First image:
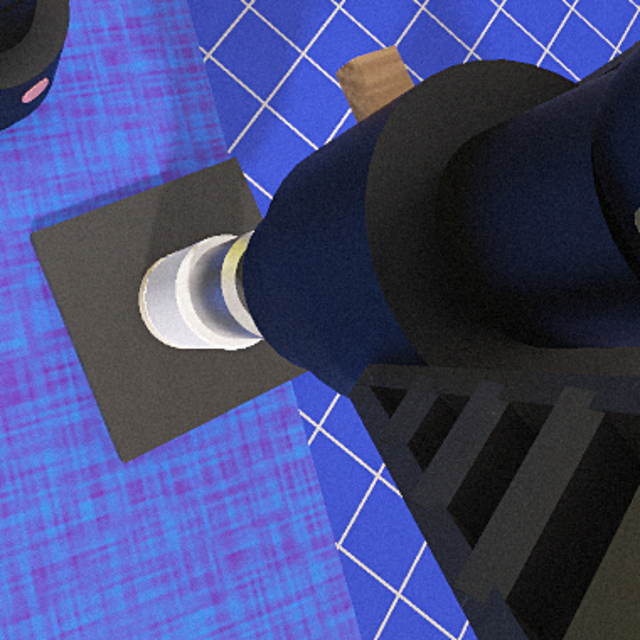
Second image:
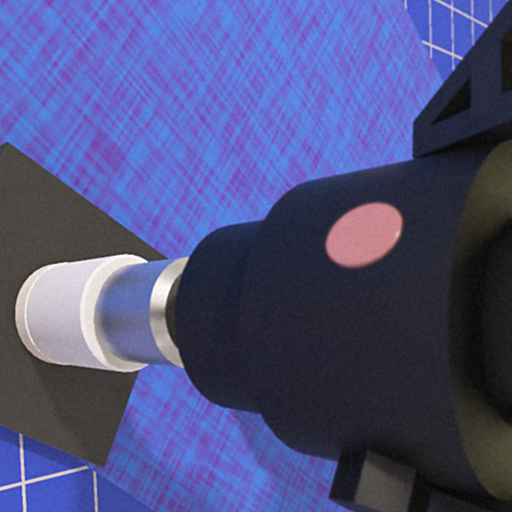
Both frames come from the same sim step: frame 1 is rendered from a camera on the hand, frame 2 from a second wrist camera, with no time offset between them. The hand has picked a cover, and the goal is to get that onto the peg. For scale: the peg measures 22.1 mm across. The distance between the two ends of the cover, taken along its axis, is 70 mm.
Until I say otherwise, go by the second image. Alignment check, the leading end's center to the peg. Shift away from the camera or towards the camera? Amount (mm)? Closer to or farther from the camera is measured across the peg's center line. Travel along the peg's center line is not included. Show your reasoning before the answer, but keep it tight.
The second image: leading end at [238, 316], peg at [199, 312]
The first image: leading end at [326, 282], peg at [277, 281]
Let g be the gap along the axis, d the offset away from the second image's camera, and s the offset downward in the second image
s ≈ 0.8 mm
In the second image it looks 6.5 mm out along the axis: 0.72 g + 0.7 d = 6.5
In the first image it looks 7.9 mm out along the axis: 0.5 g - 0.53 d + 0.69 s = 7.9
Solving: g = 11.7 mm, d = -2.8 mm
Answer: away, 2.8 mm
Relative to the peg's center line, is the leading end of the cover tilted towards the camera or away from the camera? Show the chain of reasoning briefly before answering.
If it were straight, the cover would be seen about 50° from end-on
It's seen about 52° from end-on
Its back end leans 52 - 50 = 2° away from the camera, so its leading end points towards the camera
Answer: towards
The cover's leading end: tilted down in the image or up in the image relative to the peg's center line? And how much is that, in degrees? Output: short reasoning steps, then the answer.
Leading end at [238, 316]
30 mm back along its center line: [427, 319]
If it were straight, that would be at [422, 316]
The difference has a component of 2.5 px down in the image
At about 7.71 px/mm, that's 2.5 / 7.71 = 0.3 mm
Its back end leans asin(0.3 / 30) = 1° that way, so its leading end points up in the image
Answer: up, 1 degree
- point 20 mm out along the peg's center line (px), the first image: [340, 269]
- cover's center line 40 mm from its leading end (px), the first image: [533, 233]
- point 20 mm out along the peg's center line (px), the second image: [289, 312]
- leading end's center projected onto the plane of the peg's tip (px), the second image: [189, 316]
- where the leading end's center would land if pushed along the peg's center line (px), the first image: [290, 288]
